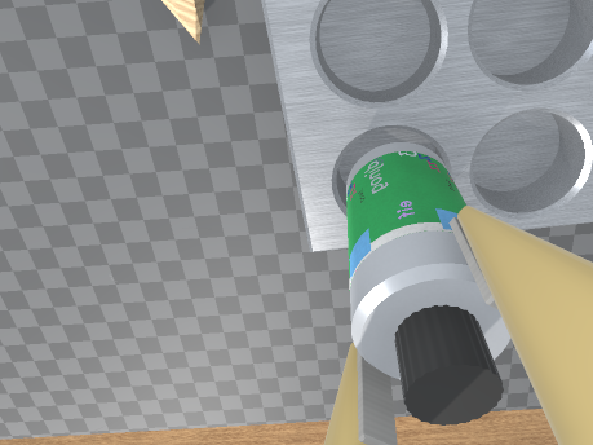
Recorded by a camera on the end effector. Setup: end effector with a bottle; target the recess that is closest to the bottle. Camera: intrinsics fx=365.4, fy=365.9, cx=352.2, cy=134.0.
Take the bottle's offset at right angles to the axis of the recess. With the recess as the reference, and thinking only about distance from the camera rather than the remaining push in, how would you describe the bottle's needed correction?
Closer to the camera

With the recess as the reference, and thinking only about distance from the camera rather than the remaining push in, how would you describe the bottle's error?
Further from the camera than the target

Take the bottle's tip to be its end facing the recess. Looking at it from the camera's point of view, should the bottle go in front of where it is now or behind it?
front

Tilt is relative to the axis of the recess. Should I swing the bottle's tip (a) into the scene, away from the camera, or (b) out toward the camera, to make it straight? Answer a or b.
a

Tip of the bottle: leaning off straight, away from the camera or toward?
Toward

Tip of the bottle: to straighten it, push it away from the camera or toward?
Away

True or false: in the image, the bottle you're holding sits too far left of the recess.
False

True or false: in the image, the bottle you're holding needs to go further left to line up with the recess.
True
